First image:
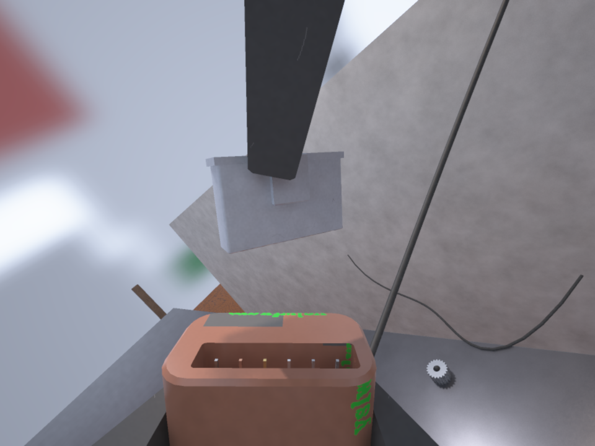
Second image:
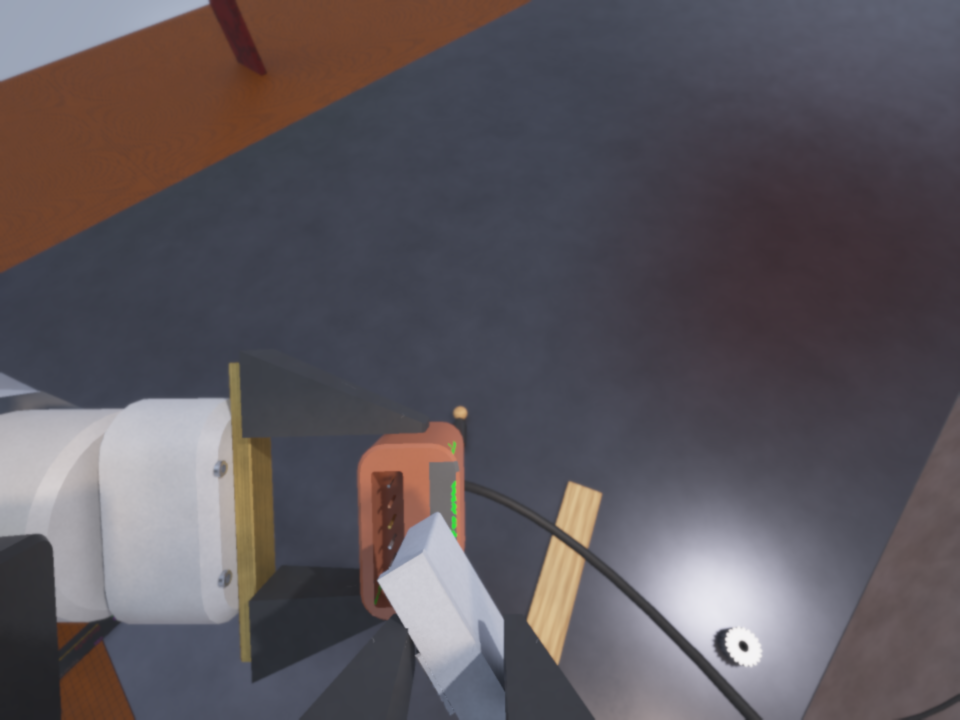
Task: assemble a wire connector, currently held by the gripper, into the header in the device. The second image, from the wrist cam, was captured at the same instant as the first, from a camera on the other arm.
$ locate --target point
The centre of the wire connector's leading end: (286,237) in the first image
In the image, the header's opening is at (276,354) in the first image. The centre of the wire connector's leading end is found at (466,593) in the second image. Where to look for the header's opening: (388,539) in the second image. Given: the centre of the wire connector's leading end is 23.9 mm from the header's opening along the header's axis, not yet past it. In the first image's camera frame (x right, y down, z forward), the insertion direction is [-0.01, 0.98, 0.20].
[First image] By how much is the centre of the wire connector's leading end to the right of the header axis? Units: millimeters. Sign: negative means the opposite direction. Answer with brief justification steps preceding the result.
Leading end at (286,237), header at (276,354)
Gap along the axis ≈ 23.9 mm
Pushed straight in, it lands at (286,307)
Its miss has a component of 9.6 px right
Scale that way ≈ 3.48 px/mm
Offset = 9.6 / 3.48 = 2.8 mm
So: 2.8

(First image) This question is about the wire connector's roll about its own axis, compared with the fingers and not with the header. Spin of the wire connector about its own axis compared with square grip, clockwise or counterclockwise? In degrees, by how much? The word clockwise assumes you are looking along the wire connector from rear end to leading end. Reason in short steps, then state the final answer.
Across its leading end, its midline runs from (224,250) to (335,226)
Square in the fingers, that would run from (224,241) to (348,233)
So it's rolled about 31° counterclockwise
So: counterclockwise, 31°

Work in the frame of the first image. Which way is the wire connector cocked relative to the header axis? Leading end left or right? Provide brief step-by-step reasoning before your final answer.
Leading end at (286,237)
10 mm back along its center line: (283,205)
If it were straight, that would be at (286,205)
The difference has a component of 2.4 px left
At about 3.29 px/mm, that's 2.4 / 3.29 = 0.7 mm
Its rear end leans asin(0.7 / 10) = 4° that way, so its leading end points right
So: right

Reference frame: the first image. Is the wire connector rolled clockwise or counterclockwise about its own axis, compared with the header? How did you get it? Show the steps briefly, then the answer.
Across its leading end, its midline runs from (224,250) to (335,226)
Matched to the header, that would run from (224,241) to (348,233)
So it's rolled about 30° counterclockwise
So: counterclockwise

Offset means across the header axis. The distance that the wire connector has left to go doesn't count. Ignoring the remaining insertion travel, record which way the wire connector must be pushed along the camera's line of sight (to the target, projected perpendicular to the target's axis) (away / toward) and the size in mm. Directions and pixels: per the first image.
Toward, 22.7 mm

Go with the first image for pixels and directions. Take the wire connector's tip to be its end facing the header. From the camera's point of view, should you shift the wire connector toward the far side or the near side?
The near side

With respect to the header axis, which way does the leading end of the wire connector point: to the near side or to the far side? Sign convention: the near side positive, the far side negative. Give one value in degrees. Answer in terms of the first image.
-1

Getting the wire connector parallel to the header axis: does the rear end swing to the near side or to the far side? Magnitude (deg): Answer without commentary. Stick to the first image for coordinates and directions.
far side, 1°
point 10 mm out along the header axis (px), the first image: (276,317)
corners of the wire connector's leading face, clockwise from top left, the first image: (220,247), (328,224), (343,228), (228,254)
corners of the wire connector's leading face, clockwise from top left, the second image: (407,529), (438,510), (527,658), (495,678)
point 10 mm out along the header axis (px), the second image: (380,557)
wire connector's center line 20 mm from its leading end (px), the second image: (462,650)
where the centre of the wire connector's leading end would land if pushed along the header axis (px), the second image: (468,544)
